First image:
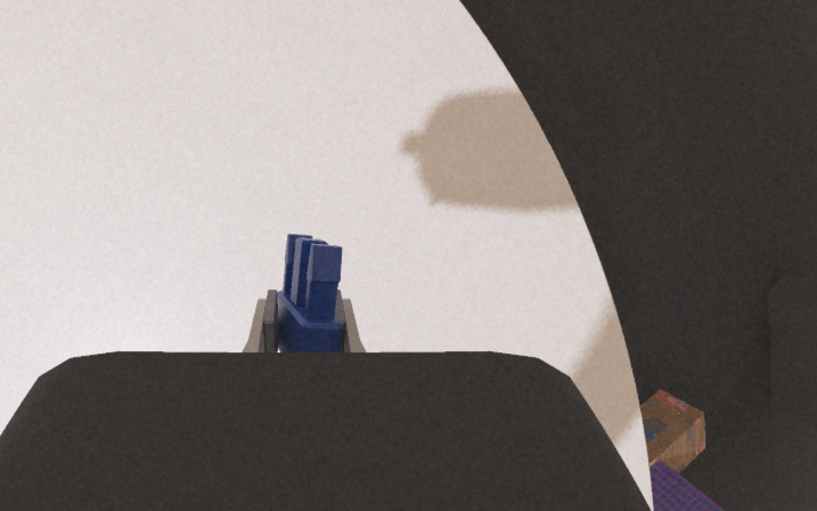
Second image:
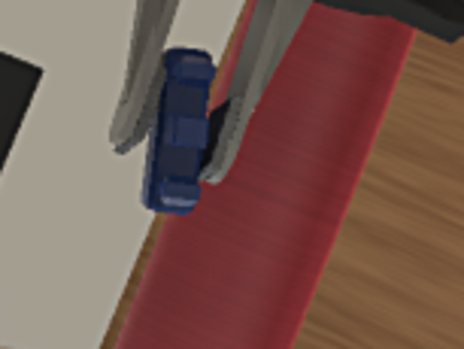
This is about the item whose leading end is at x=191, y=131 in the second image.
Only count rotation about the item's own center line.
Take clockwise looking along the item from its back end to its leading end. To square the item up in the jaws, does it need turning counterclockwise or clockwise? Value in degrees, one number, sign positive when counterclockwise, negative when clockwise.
15
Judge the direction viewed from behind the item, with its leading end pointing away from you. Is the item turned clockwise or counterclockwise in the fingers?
Clockwise
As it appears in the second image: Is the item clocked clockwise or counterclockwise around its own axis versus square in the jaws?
Counterclockwise
